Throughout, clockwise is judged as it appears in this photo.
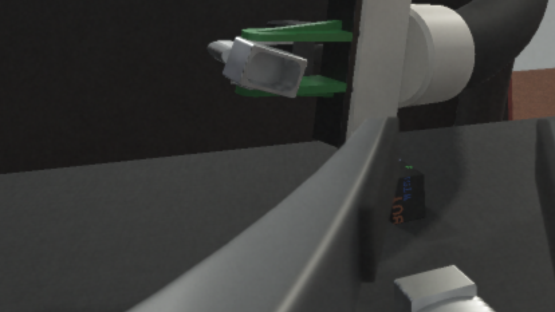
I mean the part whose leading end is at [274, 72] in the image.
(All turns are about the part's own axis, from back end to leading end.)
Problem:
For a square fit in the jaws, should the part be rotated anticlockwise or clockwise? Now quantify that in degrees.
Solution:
14 deg anticlockwise

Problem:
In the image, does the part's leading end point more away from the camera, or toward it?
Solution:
toward

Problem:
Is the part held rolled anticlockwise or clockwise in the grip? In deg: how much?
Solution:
14 deg clockwise
